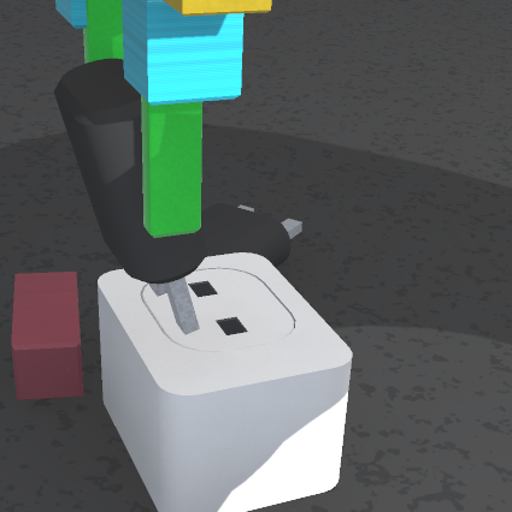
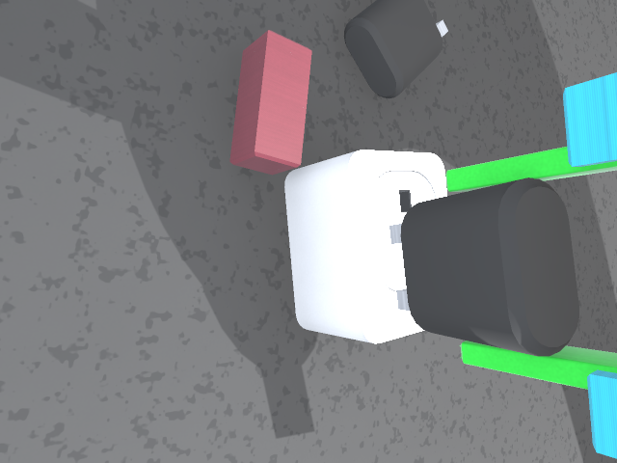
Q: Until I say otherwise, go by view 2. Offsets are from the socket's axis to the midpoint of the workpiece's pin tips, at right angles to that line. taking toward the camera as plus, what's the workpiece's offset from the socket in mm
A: +15.5 mm

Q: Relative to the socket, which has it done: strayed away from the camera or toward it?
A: toward

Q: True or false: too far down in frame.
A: True

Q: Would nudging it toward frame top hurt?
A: No

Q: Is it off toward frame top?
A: No

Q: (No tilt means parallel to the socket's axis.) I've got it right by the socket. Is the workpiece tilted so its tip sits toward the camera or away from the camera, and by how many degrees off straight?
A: Tip away from the camera, 15°

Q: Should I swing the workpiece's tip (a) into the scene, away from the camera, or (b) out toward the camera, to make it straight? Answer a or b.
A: b
